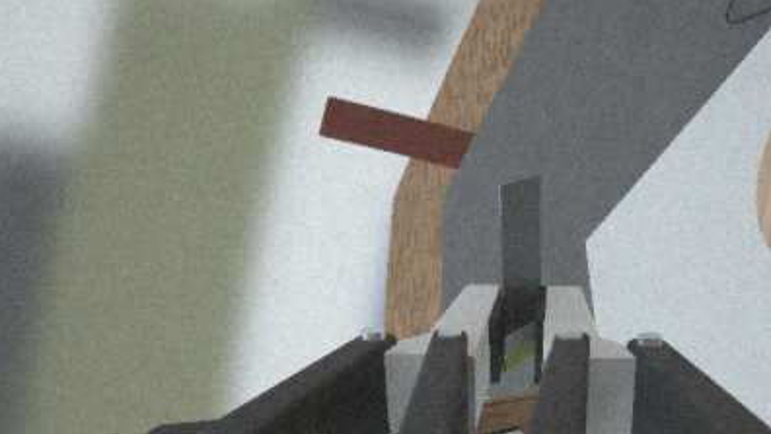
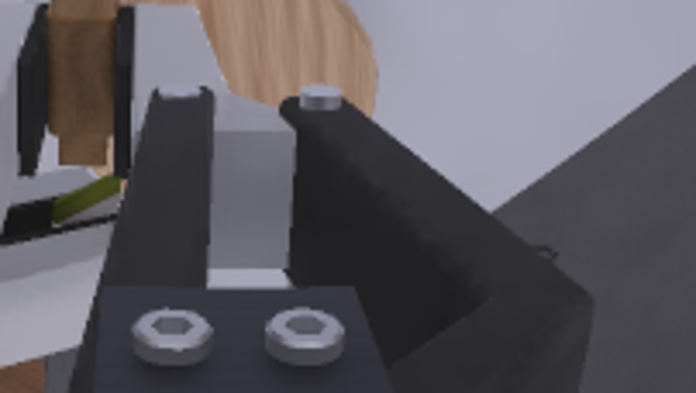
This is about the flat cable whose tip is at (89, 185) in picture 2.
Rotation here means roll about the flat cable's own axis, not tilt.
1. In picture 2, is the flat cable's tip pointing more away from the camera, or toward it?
Toward
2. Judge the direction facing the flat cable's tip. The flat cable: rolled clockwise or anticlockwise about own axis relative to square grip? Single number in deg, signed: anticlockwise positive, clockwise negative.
29.8
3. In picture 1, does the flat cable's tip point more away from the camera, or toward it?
Away
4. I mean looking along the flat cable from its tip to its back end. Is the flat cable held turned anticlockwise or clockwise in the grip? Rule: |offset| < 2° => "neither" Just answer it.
Anticlockwise
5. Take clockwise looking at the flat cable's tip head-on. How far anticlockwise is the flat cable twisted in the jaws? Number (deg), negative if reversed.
29.8
